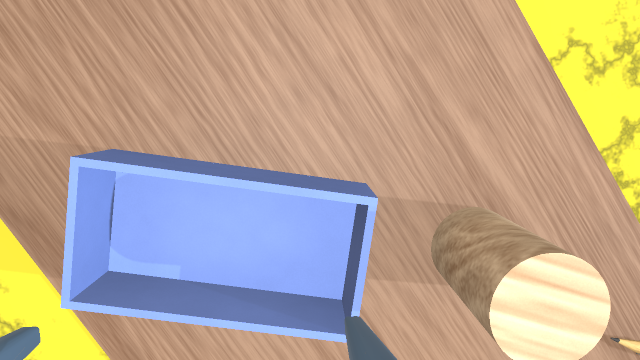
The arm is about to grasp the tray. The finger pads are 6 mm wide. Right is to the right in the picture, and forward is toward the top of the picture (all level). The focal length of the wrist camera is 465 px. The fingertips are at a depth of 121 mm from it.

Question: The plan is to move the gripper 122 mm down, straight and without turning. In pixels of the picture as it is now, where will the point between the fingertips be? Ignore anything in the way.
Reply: (251, 221)

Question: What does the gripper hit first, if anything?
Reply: Nothing

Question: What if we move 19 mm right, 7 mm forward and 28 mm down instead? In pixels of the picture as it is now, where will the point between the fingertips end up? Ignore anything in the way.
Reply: (274, 266)

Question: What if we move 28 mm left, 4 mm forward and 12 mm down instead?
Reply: (103, 297)
